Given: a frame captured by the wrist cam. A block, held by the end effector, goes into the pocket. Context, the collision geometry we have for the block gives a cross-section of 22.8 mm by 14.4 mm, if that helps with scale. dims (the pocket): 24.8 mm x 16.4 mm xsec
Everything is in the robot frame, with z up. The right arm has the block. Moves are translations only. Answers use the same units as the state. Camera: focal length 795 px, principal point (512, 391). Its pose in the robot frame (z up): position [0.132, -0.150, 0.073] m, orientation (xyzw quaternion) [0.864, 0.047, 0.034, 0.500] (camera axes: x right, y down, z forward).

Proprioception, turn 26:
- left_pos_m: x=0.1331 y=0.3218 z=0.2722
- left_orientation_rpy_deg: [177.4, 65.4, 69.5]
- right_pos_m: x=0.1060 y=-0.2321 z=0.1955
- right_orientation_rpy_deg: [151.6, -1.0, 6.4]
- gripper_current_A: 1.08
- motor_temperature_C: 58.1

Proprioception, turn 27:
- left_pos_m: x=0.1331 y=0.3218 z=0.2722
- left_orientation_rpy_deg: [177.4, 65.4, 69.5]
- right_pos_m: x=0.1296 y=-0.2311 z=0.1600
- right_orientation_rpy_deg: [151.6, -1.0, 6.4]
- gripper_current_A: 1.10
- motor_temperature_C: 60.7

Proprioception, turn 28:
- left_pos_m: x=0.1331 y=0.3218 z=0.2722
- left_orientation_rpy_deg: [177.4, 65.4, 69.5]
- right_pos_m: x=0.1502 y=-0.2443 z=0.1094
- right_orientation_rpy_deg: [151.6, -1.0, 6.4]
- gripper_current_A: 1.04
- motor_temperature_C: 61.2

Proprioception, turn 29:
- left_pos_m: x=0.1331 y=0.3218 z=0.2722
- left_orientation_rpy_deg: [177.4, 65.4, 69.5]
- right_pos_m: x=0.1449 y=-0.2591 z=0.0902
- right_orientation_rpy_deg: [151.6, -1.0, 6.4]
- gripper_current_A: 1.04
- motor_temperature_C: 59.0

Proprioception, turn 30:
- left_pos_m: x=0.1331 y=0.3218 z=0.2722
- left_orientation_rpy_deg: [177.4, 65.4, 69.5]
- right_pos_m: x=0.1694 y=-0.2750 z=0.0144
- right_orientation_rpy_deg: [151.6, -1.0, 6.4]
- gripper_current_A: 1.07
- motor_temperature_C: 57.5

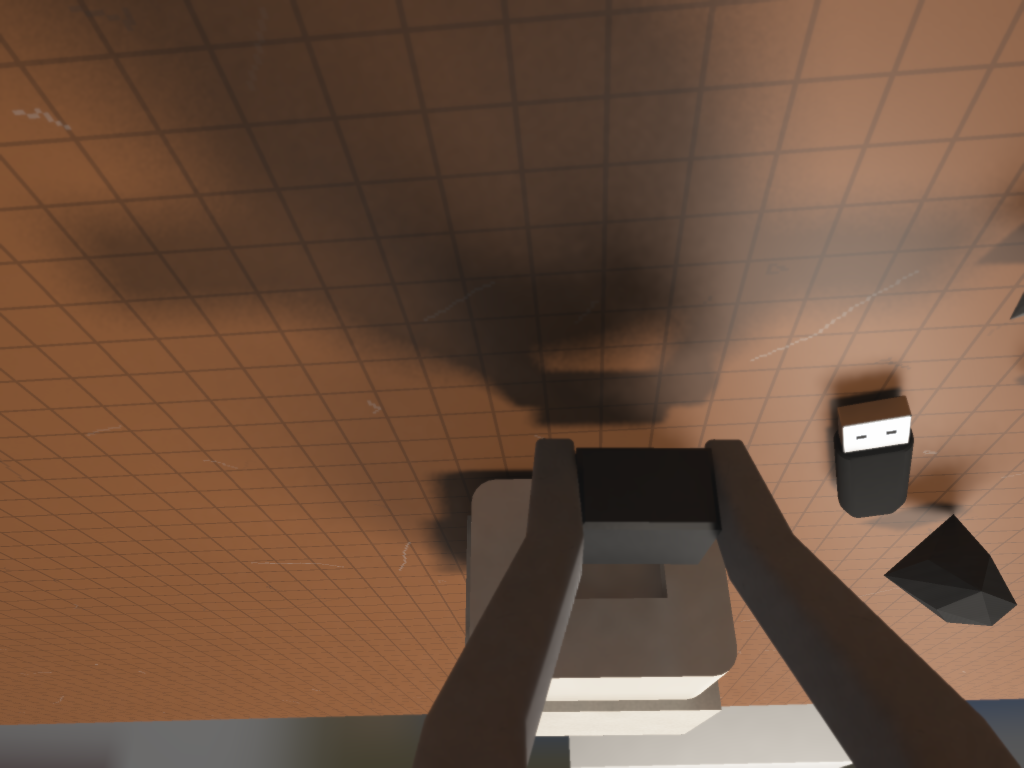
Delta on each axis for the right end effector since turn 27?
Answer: x=0.0398 y=-0.0439 z=-0.1456
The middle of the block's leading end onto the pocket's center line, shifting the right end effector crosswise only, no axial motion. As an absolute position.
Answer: x=0.1668 y=-0.2753 z=0.0134
